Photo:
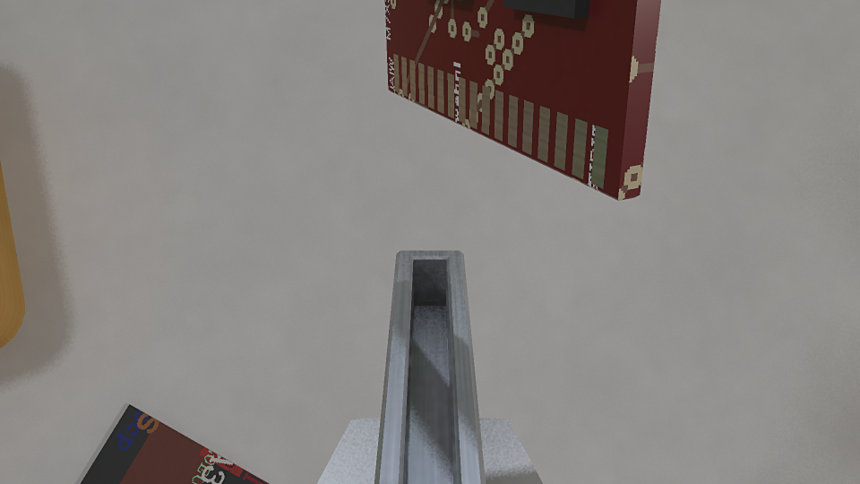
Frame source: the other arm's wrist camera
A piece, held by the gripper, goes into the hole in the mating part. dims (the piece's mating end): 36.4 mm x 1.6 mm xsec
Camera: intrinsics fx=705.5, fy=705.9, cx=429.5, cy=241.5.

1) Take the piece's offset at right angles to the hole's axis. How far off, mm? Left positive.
-4 mm
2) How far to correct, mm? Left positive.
4 mm
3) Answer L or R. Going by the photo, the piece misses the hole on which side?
R
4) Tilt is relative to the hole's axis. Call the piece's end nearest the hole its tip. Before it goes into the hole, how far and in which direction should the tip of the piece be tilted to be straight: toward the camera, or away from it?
2.2° away from the camera
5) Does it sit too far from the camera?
Yes.
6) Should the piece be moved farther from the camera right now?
No
